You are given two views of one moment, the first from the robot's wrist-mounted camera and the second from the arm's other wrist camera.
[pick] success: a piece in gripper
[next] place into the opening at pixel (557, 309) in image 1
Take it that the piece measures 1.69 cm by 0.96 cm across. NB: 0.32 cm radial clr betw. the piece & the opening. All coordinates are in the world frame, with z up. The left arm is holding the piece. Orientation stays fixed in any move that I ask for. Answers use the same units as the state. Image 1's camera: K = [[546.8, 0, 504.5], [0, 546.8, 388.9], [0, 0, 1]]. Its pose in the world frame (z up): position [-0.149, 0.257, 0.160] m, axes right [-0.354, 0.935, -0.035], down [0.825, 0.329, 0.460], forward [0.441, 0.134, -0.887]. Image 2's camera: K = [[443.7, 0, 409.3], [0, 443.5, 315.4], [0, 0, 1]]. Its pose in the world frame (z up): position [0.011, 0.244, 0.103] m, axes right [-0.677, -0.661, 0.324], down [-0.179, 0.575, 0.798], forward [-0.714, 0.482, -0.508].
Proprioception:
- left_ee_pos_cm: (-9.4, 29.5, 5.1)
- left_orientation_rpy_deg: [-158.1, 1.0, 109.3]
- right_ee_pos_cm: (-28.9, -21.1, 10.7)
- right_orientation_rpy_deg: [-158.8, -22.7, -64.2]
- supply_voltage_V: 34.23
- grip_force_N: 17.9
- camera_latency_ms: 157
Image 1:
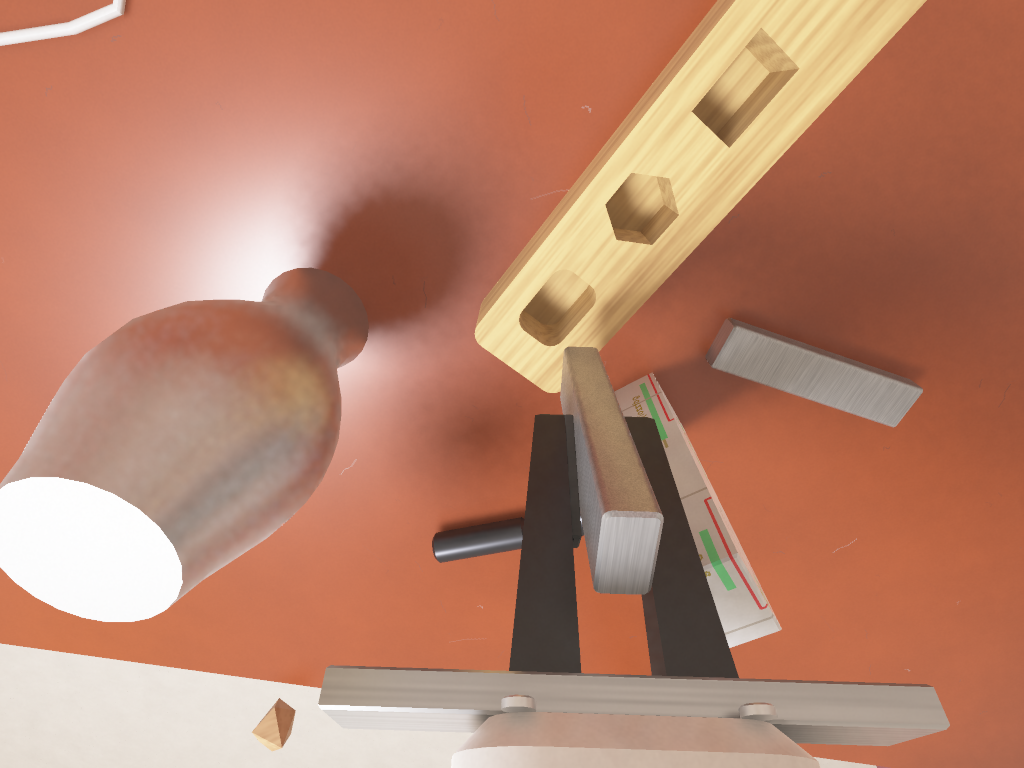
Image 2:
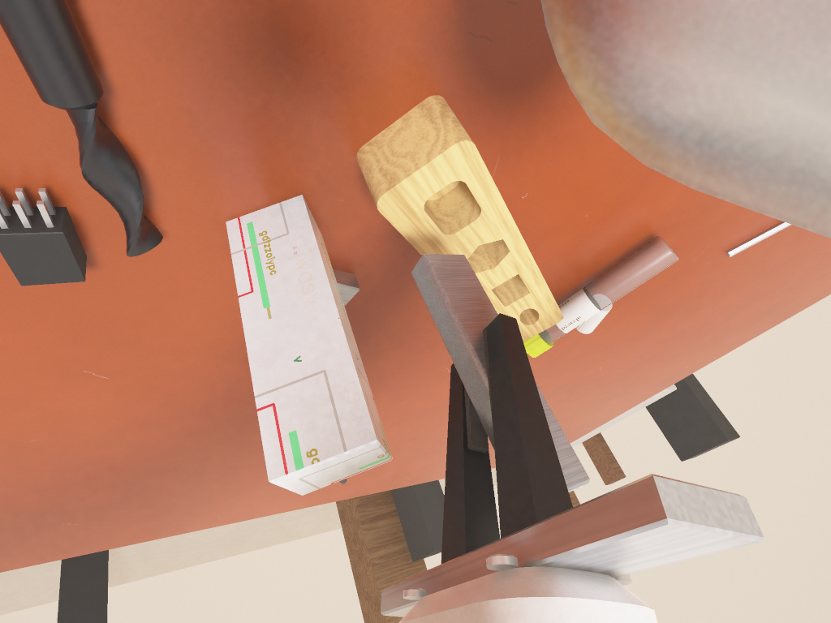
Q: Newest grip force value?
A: 17.9 N

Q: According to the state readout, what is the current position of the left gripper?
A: (-9.4, 29.5, 5.1)

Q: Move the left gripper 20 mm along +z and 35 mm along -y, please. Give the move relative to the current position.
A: (0.0, -3.5, 2.0)

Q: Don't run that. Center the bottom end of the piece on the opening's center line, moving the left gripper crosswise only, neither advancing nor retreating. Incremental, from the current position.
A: (-0.9, -1.0, 0.0)
